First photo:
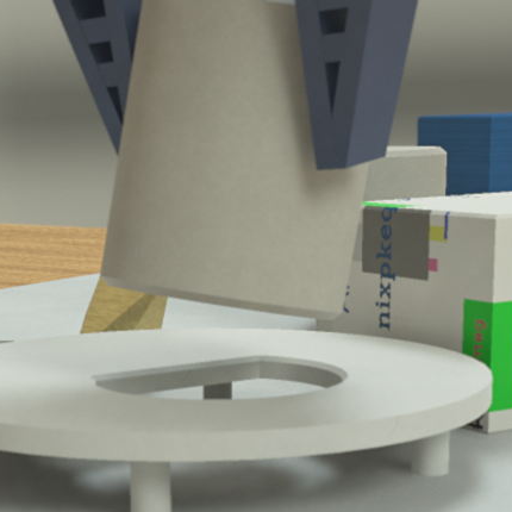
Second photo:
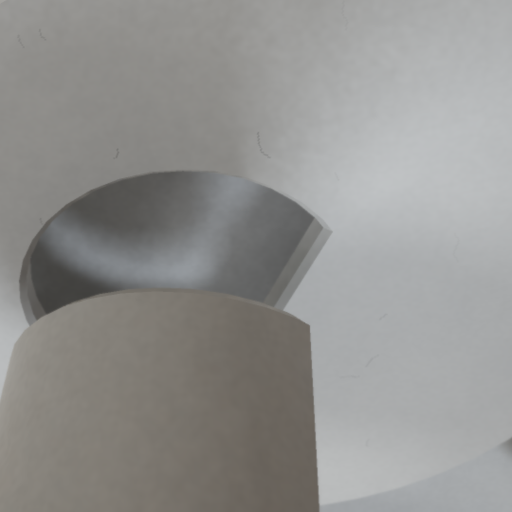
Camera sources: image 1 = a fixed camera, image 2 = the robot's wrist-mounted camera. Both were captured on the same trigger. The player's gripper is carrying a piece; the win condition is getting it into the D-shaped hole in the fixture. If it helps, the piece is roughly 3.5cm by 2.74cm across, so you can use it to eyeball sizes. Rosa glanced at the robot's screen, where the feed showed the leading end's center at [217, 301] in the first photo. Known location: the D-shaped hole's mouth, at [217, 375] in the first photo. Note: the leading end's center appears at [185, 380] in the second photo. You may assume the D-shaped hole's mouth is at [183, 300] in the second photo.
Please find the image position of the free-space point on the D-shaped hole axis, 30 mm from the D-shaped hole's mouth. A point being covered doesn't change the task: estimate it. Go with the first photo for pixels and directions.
[216, 161]
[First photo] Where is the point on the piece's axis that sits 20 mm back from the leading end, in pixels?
[241, 159]
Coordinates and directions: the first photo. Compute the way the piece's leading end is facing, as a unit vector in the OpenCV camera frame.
[-0.15, 0.98, 0.15]
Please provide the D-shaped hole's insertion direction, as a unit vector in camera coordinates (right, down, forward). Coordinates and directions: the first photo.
[0.03, 0.97, 0.23]
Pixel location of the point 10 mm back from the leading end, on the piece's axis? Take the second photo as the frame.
[178, 481]
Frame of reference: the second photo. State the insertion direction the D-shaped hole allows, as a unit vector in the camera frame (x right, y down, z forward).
[0.05, -0.58, 0.81]
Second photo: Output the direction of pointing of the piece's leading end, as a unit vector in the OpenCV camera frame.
[0.12, -0.72, 0.69]
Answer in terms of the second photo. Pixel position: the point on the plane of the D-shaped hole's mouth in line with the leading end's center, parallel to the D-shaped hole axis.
[183, 300]
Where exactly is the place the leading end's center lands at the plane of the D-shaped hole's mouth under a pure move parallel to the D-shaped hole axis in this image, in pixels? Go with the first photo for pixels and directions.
[217, 375]
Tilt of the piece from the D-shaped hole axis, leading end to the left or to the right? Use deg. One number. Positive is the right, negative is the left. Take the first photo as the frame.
-9.9
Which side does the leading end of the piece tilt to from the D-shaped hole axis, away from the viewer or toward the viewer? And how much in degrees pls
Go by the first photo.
Toward, 5.5°
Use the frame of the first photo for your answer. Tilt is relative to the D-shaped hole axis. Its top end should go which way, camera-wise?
Toward the camera.
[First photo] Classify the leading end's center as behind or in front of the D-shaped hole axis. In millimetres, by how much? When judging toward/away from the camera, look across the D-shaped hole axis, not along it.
0 mm
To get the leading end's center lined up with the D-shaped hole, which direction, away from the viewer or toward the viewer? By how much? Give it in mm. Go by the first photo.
0 mm
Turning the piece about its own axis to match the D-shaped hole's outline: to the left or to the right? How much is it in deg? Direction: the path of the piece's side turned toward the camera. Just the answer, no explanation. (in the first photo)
Left, 17.0°
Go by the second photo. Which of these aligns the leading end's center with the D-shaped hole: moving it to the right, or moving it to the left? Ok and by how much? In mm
0 mm
